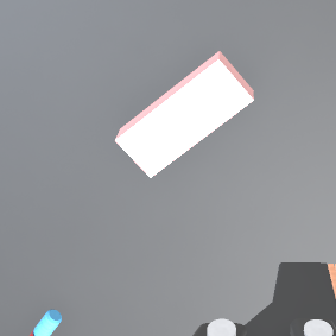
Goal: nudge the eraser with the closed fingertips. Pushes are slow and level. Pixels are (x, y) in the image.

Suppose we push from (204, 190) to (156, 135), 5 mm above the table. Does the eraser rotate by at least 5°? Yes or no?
Yes
